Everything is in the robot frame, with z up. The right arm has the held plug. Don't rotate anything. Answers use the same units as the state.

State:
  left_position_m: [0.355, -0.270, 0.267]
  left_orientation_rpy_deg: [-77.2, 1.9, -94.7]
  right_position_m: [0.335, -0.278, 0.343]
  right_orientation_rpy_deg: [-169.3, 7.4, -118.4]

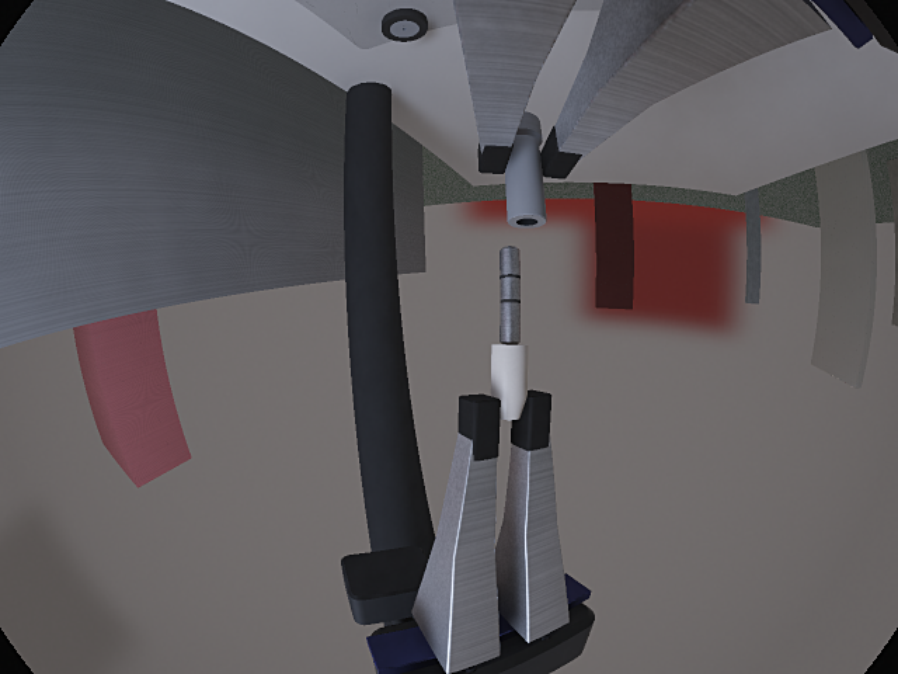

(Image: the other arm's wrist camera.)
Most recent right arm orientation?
[-169.3, 7.4, -118.4]
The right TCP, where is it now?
[0.335, -0.278, 0.343]
